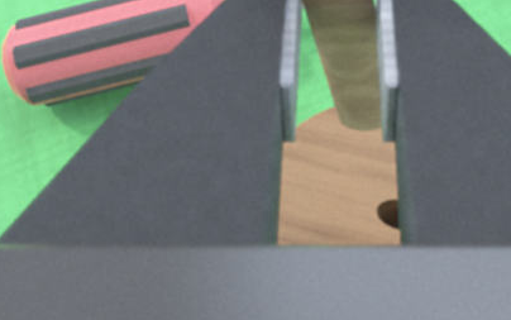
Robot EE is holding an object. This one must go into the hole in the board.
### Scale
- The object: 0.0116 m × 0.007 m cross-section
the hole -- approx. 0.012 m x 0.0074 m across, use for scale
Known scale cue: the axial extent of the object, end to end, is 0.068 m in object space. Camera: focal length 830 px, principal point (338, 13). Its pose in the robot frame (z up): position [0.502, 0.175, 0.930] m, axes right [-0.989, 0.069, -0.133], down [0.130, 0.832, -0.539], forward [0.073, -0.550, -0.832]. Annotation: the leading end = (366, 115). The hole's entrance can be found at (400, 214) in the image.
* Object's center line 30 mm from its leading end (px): (347, 37)
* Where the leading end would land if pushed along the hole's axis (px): (384, 187)
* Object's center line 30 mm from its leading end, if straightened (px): (348, 40)
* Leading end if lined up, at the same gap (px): (386, 146)
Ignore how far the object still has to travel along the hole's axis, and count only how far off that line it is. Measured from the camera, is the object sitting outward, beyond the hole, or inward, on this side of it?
Outward
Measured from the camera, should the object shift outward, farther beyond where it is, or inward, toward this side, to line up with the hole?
Inward
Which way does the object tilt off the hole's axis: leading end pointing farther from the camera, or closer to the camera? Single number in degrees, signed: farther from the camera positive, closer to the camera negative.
-1
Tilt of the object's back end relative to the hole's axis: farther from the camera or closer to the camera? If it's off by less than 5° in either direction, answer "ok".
ok
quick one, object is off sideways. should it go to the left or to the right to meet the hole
to the right
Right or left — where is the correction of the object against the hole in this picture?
Right
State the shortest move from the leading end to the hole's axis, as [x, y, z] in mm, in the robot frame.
[-3.3, 7.3, 0.0]
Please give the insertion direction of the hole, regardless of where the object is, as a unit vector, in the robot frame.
[0.00, 0.00, -1.00]
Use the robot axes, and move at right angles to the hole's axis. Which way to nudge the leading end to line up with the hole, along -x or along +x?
-x
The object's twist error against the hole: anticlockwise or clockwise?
The twist error is anticlockwise.
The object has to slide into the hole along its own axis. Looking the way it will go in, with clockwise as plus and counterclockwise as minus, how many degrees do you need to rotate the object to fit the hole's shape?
+18°
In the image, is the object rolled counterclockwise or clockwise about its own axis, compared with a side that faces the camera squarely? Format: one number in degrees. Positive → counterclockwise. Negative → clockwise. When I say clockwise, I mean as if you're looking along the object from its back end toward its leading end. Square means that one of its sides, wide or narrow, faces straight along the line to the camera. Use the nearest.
-12
